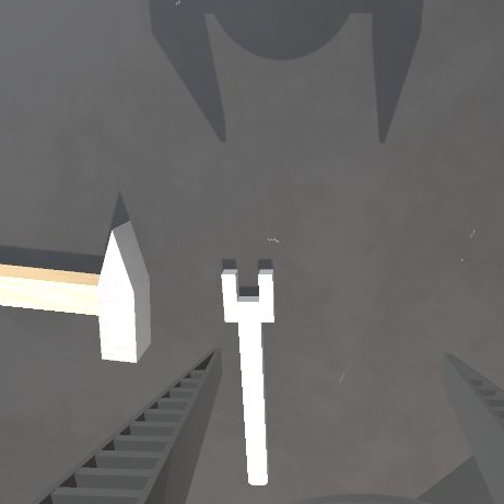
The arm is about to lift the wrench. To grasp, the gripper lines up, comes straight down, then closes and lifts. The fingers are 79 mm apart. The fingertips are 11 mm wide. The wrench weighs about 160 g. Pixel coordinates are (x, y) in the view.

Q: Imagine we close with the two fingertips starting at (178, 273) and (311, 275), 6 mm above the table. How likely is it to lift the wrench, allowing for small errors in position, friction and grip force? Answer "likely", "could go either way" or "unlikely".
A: could go either way
